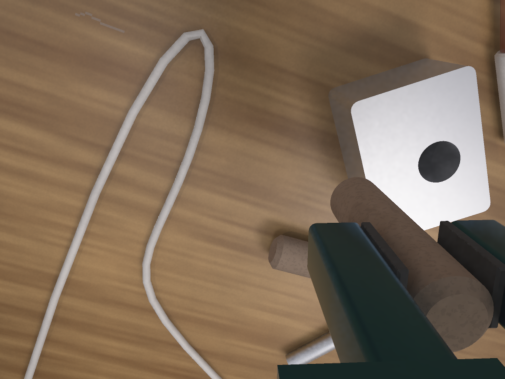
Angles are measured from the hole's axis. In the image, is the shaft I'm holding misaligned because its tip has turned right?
Yes

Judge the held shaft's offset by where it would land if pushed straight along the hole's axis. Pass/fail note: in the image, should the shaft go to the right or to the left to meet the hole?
To the right

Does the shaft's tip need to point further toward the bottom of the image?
No

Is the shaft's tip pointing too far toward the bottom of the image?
Yes

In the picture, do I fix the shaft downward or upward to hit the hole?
Fix it upward in the picture.
